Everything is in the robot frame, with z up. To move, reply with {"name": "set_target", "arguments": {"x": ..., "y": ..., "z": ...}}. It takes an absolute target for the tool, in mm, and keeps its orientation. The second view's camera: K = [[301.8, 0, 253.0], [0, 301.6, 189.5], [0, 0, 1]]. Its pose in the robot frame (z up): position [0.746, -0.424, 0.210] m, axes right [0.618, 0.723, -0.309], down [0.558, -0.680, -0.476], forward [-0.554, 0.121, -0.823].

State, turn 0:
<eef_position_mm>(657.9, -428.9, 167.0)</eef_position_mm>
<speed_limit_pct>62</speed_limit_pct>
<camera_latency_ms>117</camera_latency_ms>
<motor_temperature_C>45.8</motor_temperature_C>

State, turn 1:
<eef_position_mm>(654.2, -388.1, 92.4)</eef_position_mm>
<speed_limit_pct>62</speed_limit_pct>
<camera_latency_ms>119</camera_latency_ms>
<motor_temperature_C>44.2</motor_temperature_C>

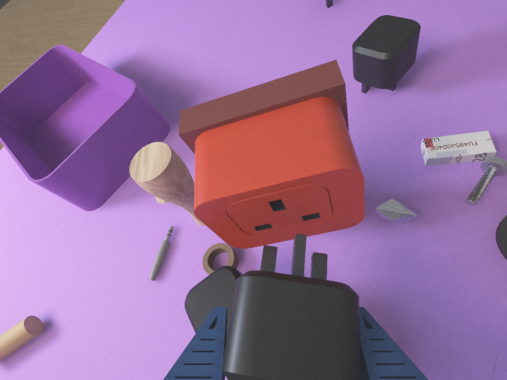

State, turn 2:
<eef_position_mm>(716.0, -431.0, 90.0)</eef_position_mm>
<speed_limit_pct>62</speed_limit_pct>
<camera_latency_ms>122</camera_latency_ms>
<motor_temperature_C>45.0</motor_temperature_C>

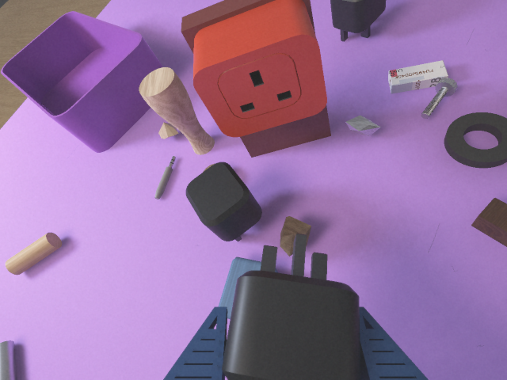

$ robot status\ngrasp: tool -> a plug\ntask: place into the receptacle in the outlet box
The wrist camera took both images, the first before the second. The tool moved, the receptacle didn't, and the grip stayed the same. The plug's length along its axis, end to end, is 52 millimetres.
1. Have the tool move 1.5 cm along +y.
{"name": "set_target", "arguments": {"x": 716.0, "y": -416.0, "z": 90.0}}
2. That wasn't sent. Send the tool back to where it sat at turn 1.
{"name": "set_target", "arguments": {"x": 654.2, "y": -388.1, "z": 92.4}}
